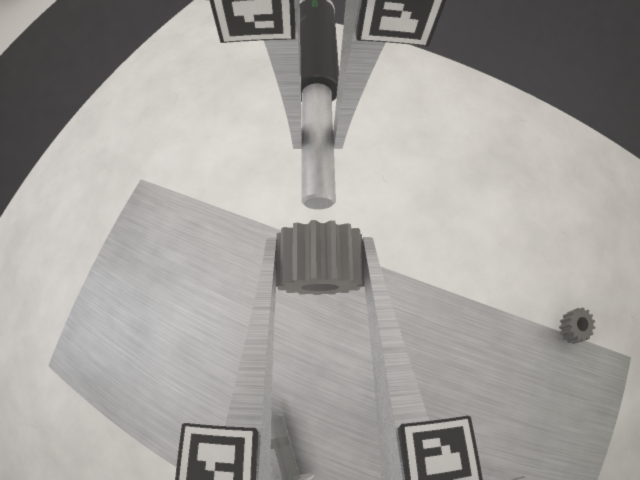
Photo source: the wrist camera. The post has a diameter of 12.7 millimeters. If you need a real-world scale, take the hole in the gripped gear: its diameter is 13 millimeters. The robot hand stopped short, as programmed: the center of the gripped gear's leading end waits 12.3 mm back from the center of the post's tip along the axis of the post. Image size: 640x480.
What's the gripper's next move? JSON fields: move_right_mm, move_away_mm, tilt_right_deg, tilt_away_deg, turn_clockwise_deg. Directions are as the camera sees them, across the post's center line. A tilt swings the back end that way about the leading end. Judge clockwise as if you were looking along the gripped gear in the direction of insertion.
{"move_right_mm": 0.0, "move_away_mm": 0.0, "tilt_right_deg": 0, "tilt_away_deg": 0, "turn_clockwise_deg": 0}
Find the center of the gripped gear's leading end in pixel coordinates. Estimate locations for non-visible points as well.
[319, 235]
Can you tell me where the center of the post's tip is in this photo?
[318, 203]
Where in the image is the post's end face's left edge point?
[304, 203]
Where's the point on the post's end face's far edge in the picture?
[318, 209]
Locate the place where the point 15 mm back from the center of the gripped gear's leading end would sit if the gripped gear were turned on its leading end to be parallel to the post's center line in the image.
[319, 277]
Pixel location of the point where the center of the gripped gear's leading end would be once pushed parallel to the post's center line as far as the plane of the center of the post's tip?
[318, 203]
